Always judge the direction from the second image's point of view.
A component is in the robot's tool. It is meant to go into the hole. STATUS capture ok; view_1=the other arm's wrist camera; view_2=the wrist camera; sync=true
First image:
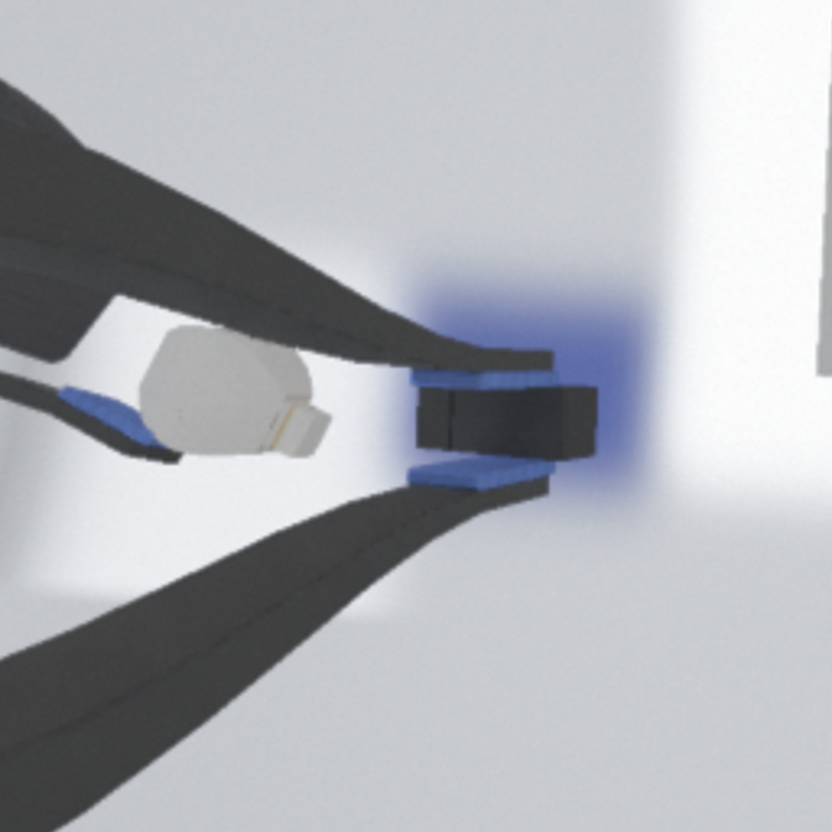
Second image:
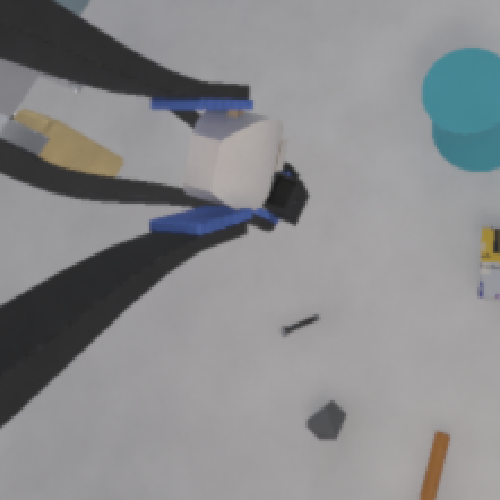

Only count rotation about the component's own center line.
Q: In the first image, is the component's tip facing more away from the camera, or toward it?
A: Toward

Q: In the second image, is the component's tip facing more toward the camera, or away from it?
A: Away

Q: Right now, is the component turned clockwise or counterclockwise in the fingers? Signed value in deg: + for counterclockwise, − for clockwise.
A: -12
